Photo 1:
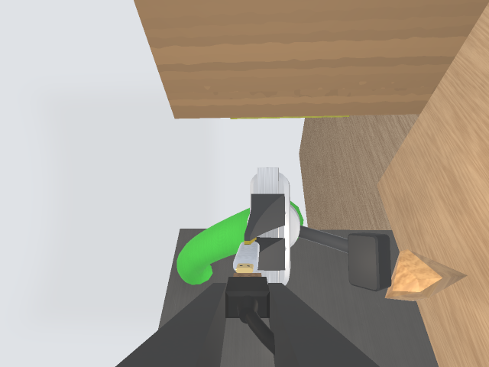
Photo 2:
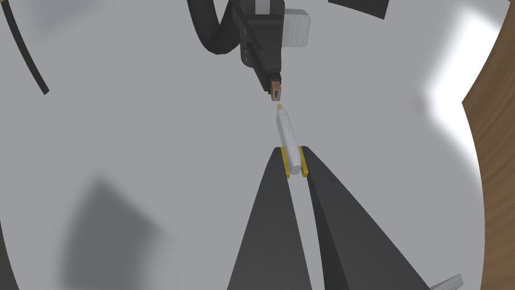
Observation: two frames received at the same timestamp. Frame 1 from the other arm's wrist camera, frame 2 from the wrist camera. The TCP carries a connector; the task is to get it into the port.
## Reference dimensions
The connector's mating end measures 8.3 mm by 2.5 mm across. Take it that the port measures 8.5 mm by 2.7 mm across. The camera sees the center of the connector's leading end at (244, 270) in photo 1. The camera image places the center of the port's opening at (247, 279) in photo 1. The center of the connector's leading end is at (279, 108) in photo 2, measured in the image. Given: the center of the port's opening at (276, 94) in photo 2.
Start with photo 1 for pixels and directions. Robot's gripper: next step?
Swing the connector's rear end 4° left and 2° away from the camera, pivoting on its tip. Shift the connector 1.5 mm right. Then slide it straight in.

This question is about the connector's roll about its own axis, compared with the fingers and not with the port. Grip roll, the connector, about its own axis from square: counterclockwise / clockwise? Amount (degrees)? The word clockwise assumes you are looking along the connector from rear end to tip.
0°
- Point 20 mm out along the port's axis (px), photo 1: (247, 265)
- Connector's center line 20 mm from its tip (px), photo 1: (247, 257)
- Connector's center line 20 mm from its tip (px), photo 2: (285, 130)
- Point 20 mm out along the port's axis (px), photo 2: (281, 115)
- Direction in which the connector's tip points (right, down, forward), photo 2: [-0.12, -0.77, 0.62]
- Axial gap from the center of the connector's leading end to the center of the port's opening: 11.8 mm
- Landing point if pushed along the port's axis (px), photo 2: (276, 96)
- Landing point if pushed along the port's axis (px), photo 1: (243, 279)

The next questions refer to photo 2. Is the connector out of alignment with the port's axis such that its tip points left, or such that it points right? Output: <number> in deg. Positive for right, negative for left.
-3

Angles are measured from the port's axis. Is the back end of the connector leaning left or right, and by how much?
Right, 3°
